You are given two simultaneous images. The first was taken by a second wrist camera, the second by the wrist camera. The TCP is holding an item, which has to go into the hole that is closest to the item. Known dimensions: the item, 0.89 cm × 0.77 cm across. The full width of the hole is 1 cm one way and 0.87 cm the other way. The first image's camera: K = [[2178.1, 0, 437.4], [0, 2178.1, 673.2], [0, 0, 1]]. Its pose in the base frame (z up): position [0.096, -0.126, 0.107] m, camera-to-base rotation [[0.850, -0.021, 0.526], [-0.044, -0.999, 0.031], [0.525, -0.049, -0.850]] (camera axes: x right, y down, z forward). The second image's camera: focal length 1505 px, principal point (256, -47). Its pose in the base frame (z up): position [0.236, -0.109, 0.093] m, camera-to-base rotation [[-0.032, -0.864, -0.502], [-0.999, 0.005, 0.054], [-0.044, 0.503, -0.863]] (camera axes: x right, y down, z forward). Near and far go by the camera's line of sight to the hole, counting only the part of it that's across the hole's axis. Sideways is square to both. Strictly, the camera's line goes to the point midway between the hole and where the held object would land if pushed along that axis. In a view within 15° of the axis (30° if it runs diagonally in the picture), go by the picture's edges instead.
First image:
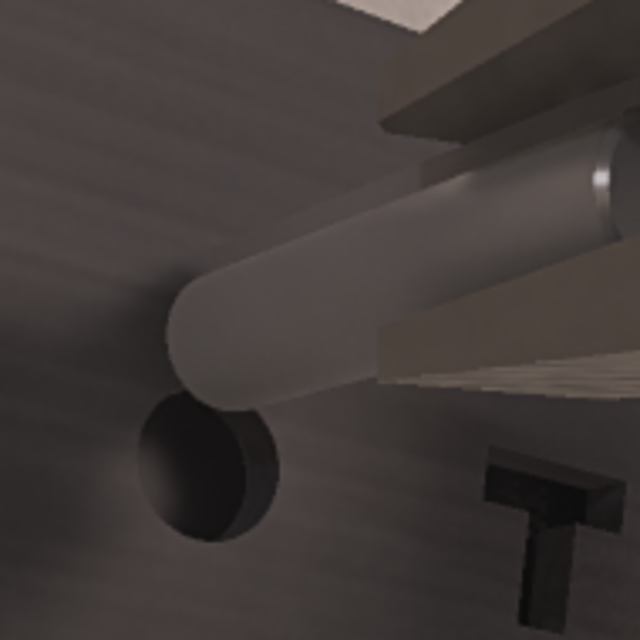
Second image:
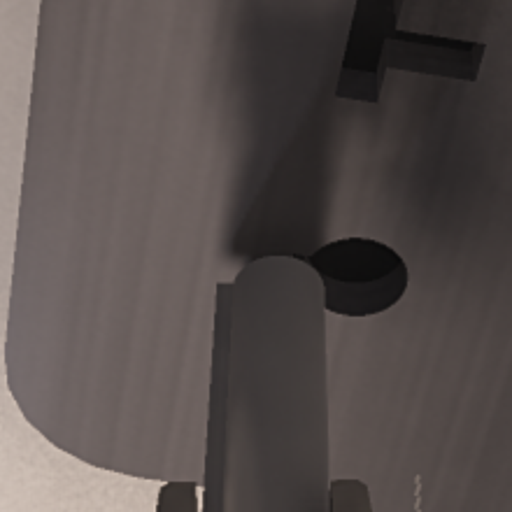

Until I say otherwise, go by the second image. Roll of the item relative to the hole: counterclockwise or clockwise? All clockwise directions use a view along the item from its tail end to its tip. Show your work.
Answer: Across its tip, its midline runs from (224, 288) to (331, 289)
Matched to the hole, that would run from (225, 281) to (331, 296)
So it's rolled about 10° counterclockwise
Answer: counterclockwise

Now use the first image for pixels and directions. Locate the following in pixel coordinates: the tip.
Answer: (227, 342)

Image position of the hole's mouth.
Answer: (209, 463)

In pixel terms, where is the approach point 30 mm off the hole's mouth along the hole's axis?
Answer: (508, 373)

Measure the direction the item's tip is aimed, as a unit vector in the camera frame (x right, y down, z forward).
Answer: [-0.55, 0.03, 0.84]

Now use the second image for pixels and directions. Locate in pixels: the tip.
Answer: (278, 288)

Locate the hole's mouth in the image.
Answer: (355, 277)

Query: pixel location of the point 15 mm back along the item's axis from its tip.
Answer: (276, 425)

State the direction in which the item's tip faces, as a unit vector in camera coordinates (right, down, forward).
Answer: [0.02, -0.48, 0.88]

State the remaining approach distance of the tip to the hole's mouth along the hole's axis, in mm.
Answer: 1.9 mm

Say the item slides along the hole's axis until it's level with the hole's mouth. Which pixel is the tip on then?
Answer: (278, 273)

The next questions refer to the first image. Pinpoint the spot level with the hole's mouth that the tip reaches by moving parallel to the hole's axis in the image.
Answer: (211, 348)
